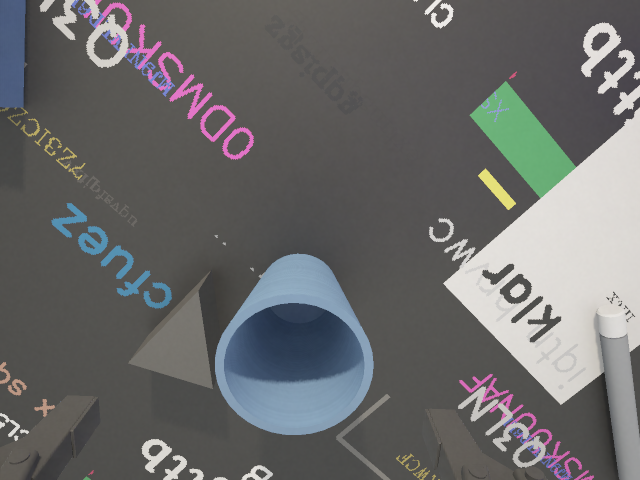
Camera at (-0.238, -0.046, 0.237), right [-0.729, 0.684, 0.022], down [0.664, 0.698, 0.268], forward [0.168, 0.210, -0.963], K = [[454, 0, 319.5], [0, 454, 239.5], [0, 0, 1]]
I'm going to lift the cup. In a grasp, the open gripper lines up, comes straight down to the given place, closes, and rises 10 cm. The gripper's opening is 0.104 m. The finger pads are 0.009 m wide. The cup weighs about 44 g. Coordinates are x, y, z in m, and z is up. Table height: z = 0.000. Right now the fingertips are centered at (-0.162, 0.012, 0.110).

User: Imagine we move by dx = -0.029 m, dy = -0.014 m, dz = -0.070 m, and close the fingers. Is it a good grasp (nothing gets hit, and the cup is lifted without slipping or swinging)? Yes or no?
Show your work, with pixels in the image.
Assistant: Open fingertips: (186, 252) and (415, 263)
Their height above the table: 0.040 m
Way in: clear.
The fingers overlap it by 0.040 m from their tips.
They meet a corner or a slope.
That's too steep for friction to hold.
Answer: No

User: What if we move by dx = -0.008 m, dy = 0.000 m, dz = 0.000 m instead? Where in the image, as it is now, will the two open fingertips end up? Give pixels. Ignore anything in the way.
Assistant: (115, 393) and (441, 405)

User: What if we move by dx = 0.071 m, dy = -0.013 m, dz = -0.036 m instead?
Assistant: (2, 437) and (253, 446)

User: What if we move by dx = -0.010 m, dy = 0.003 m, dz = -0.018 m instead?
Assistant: (148, 365) and (438, 376)

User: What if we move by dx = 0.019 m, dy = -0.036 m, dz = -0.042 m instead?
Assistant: (46, 315) and (307, 326)
